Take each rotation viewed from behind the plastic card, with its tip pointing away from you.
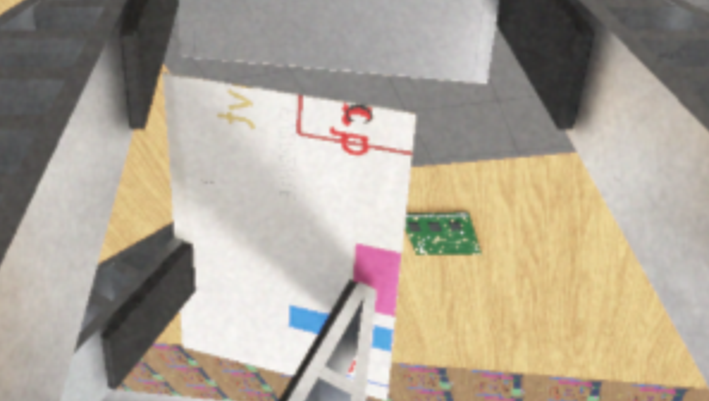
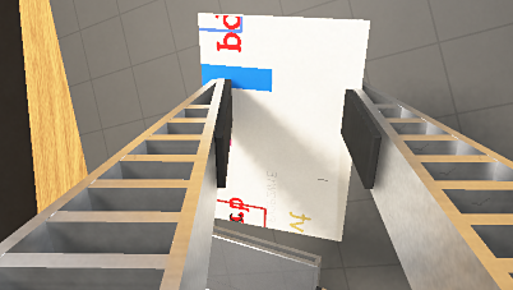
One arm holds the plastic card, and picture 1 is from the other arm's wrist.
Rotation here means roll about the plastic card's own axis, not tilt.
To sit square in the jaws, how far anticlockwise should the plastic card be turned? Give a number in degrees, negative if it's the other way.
+14
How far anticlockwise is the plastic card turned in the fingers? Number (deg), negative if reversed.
-14
